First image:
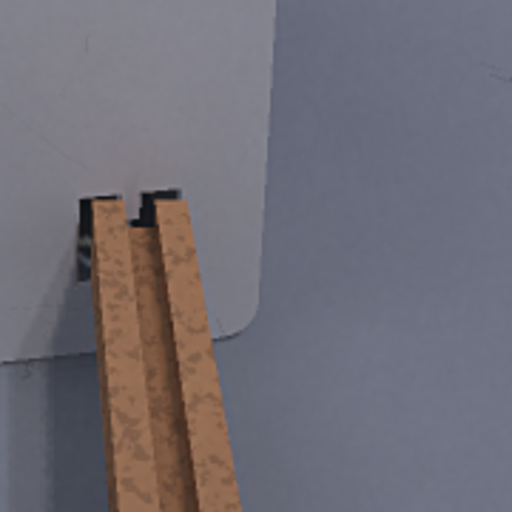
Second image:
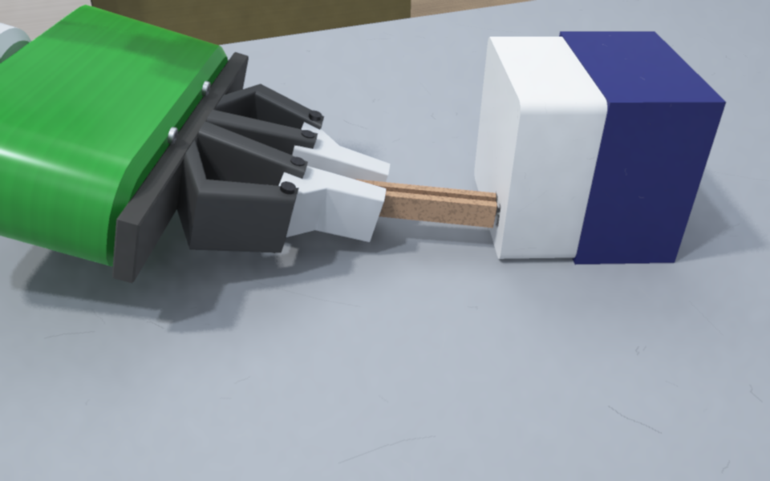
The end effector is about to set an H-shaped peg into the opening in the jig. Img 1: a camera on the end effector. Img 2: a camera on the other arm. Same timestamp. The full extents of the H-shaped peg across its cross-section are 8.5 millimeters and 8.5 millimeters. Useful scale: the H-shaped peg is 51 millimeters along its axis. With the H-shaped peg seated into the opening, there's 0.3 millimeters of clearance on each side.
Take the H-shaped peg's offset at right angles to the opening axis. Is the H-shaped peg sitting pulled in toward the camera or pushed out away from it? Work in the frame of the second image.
Pulled in toward the camera, 0.9 mm.
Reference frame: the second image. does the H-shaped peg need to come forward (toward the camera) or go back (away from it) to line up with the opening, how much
back, 0.9 mm
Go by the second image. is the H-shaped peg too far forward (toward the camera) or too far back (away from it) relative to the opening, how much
too far forward, 0.9 mm
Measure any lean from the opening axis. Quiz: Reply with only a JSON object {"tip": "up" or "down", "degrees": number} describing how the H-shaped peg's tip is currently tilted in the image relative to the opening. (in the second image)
{"tip": "down", "degrees": 6}
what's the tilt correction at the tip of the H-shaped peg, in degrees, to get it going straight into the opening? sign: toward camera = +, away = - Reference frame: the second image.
-5°
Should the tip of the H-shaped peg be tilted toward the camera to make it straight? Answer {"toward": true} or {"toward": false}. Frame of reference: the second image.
{"toward": false}
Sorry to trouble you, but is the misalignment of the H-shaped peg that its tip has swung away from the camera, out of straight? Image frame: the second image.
No
